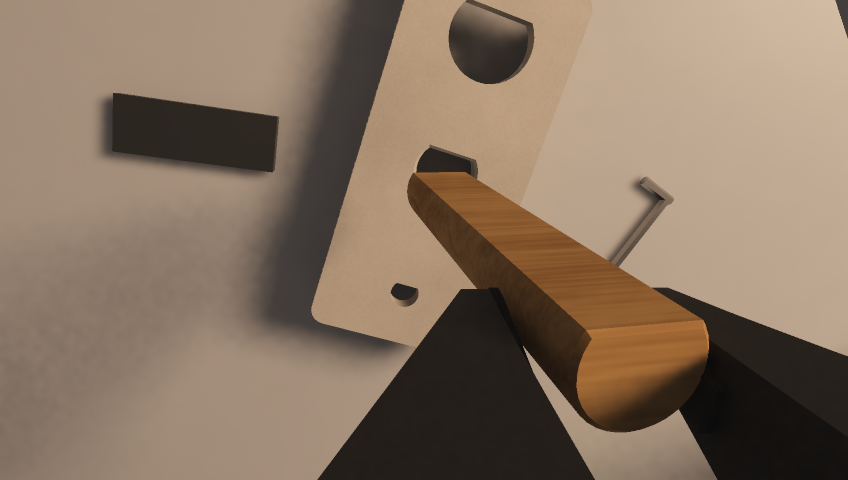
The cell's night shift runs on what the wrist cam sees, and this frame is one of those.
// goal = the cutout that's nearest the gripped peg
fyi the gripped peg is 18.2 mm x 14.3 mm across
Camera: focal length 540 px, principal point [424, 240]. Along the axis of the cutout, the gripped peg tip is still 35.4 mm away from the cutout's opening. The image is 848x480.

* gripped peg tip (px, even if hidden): [438, 189]
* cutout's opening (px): [446, 172]
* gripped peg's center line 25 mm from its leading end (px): [462, 211]
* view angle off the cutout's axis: 12 degrees
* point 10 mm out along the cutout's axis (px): [450, 176]
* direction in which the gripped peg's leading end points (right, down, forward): [-0.22, -0.29, 0.93]
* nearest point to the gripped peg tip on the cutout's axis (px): [465, 189]
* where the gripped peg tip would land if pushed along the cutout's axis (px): [423, 172]
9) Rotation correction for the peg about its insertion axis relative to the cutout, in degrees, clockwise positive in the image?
+18
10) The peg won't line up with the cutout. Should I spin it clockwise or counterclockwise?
Spin it 18° clockwise.
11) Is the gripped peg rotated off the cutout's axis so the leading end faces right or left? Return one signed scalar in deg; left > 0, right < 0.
+6
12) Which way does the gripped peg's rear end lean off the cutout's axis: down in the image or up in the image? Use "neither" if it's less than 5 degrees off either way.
neither
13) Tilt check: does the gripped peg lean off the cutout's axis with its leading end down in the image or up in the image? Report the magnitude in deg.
3 degrees up
